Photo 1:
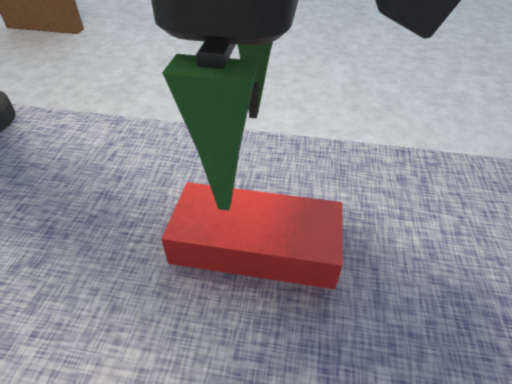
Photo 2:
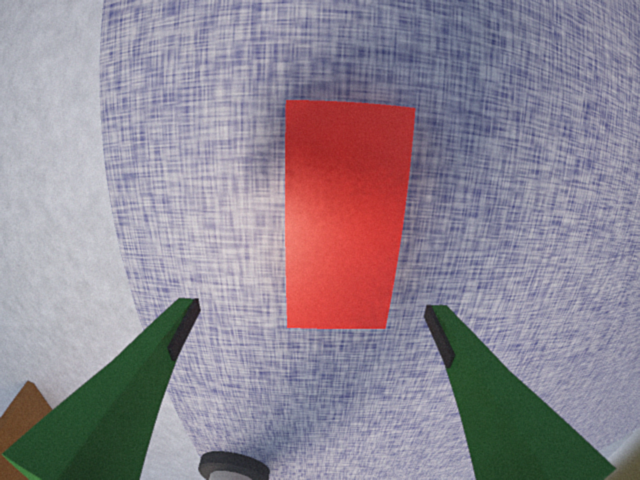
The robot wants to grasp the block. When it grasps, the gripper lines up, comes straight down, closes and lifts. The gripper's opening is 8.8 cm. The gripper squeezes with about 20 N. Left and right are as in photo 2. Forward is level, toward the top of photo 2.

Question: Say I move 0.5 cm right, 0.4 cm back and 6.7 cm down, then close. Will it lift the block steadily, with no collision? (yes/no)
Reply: yes
